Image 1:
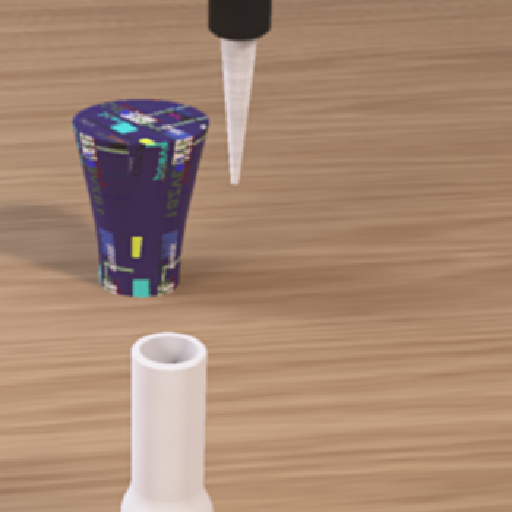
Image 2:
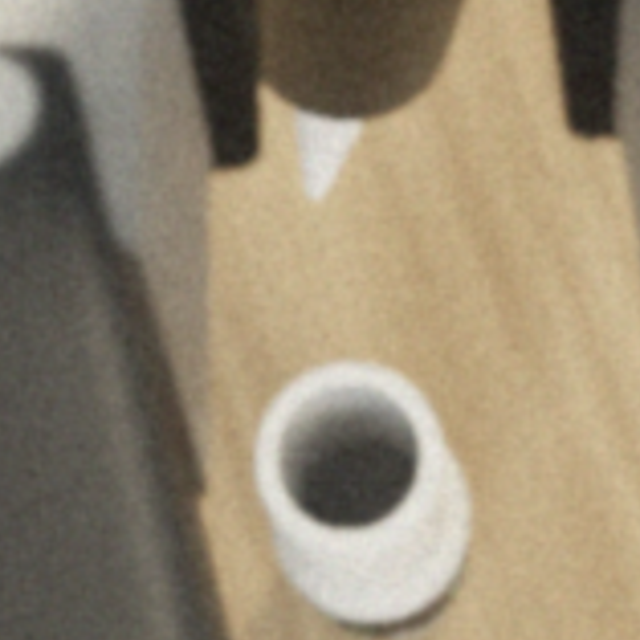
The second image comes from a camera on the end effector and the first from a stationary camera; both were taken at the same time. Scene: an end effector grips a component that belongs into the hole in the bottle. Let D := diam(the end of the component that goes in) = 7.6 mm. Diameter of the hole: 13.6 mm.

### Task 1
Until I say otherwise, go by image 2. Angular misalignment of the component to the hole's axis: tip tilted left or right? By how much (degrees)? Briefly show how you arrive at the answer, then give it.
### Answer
Tip at (315, 188)
30 mm back along its center line: (340, 54)
If it were straight, that would be at (282, 57)
The difference has a component of 57.6 px right
At about 16.09 px/mm, that's 57.6 / 16.09 = 3.6 mm
Its top leans asin(3.6 / 30) = 7° that way, so its tip points left
Final answer: left, 7°
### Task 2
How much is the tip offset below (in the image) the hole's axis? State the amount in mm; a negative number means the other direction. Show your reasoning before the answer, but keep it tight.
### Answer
Tip at (315, 188), hole at (348, 456)
Gap along the axis ≈ 42.3 mm
Pushed straight in, it lands at (346, 307)
Its miss has a component of 149.1 px toward the top of the picture
Scale that way ≈ 10.76 px/mm
Offset = 149.1 / 10.76 = 13.9 mm
Final answer: -13.9
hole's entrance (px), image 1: (169, 349)
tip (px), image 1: (234, 182)
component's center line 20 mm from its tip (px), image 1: (237, 98)
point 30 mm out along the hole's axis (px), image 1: (170, 230)
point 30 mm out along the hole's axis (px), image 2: (328, 401)
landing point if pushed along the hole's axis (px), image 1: (229, 354)
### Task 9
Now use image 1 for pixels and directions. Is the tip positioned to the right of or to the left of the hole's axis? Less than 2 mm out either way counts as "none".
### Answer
right
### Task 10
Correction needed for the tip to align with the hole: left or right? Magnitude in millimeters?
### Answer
left, 13.8 mm
